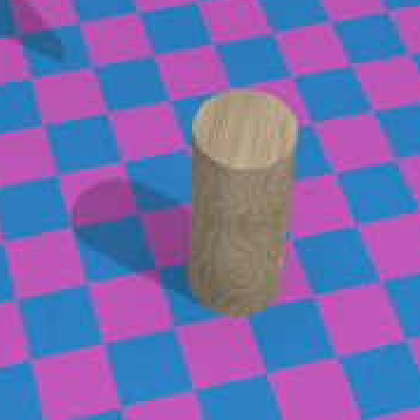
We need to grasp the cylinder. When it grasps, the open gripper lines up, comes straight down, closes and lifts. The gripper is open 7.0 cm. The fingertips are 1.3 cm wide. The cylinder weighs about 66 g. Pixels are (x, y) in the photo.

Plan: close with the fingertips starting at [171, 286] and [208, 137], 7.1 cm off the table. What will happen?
A finger hits the cylinder on the way in.
